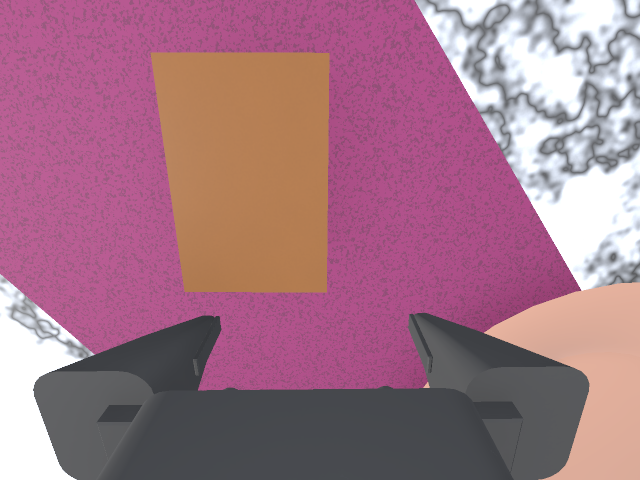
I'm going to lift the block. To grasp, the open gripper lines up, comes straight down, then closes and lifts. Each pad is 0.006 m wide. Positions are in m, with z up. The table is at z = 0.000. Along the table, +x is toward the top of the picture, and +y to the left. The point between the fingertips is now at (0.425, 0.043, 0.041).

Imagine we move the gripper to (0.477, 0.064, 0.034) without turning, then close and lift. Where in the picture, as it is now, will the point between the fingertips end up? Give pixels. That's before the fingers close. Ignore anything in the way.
(252, 181)

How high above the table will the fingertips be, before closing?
0.034 m

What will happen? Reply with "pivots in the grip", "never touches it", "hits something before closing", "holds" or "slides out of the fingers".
holds

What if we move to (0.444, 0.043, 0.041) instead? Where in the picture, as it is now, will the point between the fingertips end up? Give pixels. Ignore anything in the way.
(314, 276)

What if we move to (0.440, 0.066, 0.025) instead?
(258, 268)

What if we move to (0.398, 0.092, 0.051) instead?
(184, 396)

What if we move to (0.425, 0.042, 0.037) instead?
(316, 316)
